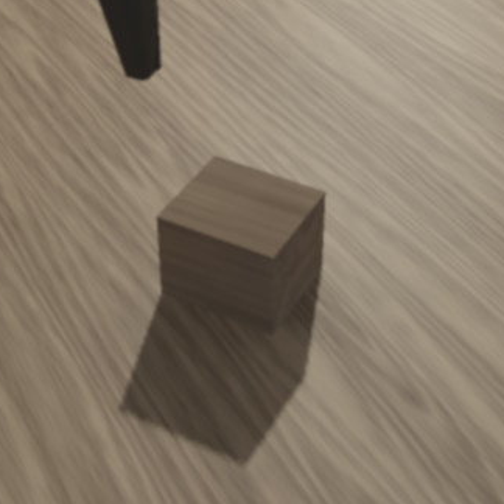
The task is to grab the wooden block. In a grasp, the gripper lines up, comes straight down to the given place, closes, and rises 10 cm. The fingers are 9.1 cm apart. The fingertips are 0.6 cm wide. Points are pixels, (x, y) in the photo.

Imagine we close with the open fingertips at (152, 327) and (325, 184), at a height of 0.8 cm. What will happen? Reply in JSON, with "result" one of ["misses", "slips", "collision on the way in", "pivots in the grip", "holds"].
{"result": "holds"}
